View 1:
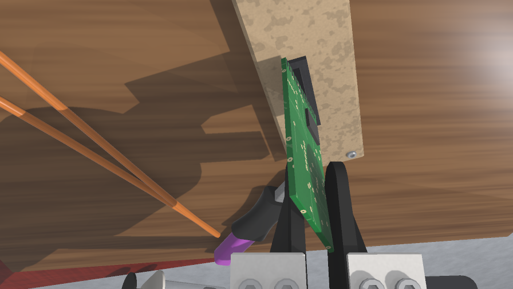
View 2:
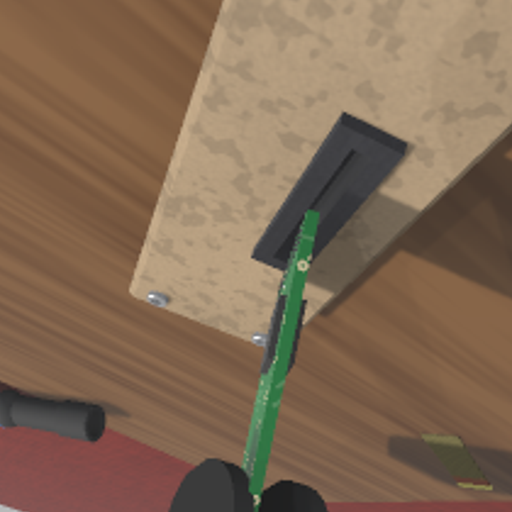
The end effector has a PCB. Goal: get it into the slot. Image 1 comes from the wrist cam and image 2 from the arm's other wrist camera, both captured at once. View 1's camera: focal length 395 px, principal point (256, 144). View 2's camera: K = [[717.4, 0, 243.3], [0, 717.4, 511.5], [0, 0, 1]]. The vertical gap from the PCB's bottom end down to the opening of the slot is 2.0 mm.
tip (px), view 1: (299, 88)
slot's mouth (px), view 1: (303, 97)
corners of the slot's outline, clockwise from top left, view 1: (291, 69), (299, 67), (312, 122), (306, 123)
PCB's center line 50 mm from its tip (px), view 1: (312, 211)
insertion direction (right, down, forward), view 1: [-0.11, -0.77, 0.63]
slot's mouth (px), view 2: (315, 214)
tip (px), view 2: (297, 252)
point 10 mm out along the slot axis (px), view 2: (296, 281)
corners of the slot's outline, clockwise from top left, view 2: (351, 149), (372, 158), (288, 263), (272, 257)
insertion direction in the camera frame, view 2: [0.26, -0.95, 0.18]
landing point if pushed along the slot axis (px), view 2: (300, 239)
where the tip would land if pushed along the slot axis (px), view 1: (298, 84)
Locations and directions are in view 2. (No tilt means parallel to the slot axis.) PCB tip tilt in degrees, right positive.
-4
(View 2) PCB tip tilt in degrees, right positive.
-4
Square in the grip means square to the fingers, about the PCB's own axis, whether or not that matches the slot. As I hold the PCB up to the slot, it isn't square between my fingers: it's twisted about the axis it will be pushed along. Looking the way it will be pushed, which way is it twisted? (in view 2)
Counterclockwise
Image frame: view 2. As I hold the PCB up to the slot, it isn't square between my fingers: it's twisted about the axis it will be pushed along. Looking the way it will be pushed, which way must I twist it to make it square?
Clockwise
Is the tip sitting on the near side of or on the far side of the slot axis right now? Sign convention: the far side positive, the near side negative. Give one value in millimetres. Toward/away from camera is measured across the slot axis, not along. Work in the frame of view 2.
6.8
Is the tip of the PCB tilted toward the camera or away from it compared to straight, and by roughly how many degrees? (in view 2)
Toward the camera, 8°
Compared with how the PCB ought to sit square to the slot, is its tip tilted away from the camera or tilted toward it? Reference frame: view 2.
Toward it
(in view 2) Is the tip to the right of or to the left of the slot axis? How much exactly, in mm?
left, 1.0 mm
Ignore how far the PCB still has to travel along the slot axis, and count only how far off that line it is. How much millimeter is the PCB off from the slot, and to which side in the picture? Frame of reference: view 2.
1.0 mm to the left
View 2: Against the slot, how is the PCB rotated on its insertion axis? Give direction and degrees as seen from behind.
Anticlockwise 11°
